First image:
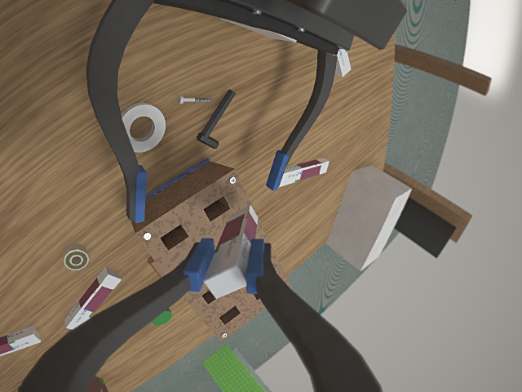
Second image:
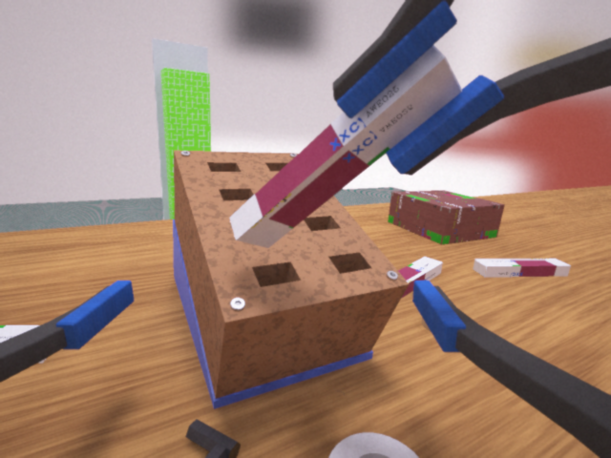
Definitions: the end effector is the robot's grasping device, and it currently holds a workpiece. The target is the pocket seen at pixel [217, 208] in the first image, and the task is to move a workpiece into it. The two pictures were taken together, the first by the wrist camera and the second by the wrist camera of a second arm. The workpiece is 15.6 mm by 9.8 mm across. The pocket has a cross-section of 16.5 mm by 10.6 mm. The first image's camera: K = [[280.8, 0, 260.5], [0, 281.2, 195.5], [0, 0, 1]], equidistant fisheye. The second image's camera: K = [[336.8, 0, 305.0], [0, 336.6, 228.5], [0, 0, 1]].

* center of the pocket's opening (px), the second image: (276, 273)
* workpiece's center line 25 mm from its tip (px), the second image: (297, 192)

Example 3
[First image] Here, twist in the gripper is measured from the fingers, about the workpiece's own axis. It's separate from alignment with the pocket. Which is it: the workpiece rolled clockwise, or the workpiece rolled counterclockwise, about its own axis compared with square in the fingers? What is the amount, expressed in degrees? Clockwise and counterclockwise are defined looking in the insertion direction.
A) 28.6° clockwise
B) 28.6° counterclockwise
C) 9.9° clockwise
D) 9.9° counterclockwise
B

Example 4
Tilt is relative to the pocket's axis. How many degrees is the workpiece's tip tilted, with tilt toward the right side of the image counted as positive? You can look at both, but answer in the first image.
32.9°
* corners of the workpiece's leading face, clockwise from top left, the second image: (230, 219), (260, 228), (266, 247), (235, 240)

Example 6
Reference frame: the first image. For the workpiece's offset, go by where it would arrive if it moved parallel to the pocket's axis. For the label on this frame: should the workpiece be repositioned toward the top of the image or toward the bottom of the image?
Top

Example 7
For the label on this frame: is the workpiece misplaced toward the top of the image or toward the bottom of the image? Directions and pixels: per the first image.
Bottom
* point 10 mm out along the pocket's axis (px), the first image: (223, 213)
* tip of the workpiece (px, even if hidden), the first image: (243, 216)
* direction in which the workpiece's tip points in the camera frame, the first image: [0.03, -0.25, 0.97]
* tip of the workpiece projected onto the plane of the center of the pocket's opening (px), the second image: (244, 262)
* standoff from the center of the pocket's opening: 1.4 cm
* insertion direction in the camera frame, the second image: [-0.22, 0.79, 0.58]
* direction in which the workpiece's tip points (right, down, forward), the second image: [-0.71, 0.56, 0.42]
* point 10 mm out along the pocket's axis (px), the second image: (280, 254)
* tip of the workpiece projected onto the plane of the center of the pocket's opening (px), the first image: (234, 210)

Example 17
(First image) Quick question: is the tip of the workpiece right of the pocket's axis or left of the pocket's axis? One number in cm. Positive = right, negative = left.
1.3

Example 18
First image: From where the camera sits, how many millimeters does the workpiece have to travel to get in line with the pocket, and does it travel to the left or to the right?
13 mm, to the left

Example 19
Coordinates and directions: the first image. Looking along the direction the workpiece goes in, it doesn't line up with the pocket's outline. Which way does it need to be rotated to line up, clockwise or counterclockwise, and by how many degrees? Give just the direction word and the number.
clockwise 4.2
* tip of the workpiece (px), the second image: (248, 234)

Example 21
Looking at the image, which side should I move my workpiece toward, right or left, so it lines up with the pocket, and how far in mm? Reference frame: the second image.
Right, 13 mm

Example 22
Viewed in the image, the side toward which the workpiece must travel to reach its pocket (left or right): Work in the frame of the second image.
Right

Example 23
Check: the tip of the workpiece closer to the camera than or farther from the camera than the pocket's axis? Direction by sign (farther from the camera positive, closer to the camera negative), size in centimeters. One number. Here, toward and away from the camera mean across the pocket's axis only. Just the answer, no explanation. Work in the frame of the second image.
0.3

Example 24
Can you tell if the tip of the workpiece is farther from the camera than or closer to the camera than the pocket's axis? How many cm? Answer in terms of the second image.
0.3 cm farther
